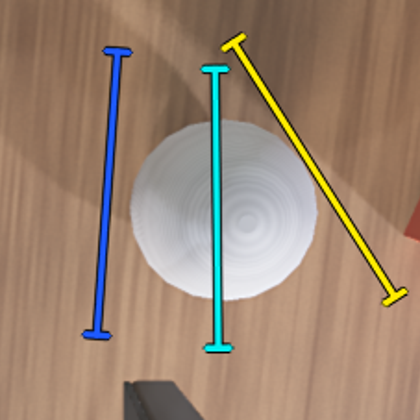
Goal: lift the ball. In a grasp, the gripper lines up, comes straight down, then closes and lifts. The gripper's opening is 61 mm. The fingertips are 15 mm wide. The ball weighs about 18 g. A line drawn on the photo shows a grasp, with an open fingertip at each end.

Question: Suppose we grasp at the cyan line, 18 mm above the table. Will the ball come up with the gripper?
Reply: Yes
